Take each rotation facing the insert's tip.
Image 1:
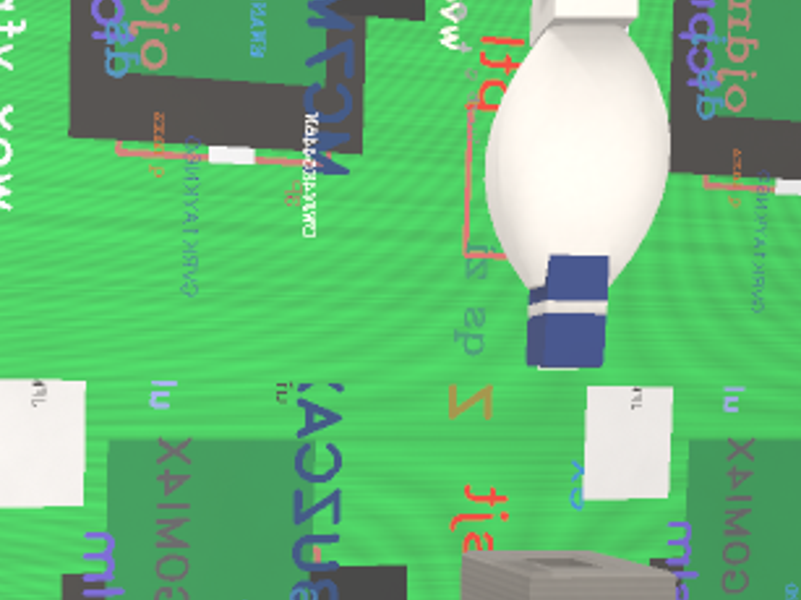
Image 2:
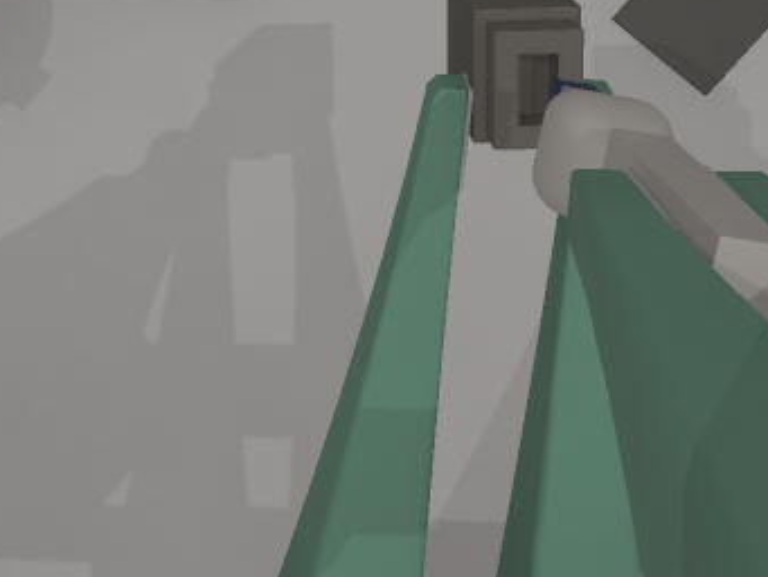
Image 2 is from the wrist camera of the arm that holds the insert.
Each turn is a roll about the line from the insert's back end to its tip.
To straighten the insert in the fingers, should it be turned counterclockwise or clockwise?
Clockwise

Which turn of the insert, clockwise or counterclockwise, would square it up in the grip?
Clockwise
